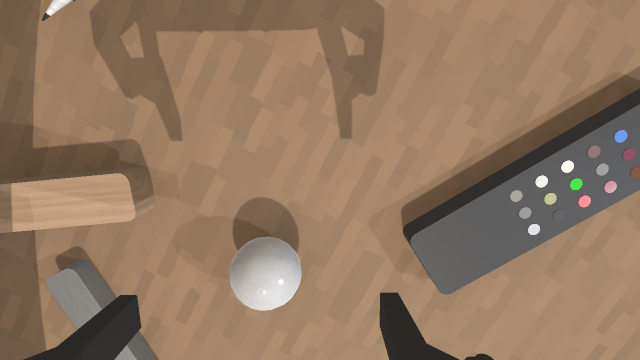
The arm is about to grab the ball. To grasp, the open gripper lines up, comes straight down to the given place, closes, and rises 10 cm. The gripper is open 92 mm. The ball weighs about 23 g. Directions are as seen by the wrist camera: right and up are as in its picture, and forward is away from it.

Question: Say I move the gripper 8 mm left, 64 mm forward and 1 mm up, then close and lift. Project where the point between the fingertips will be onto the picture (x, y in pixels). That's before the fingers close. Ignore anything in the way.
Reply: (266, 264)

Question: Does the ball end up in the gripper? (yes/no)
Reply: yes

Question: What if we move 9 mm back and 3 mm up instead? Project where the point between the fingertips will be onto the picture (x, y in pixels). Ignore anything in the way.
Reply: (255, 312)
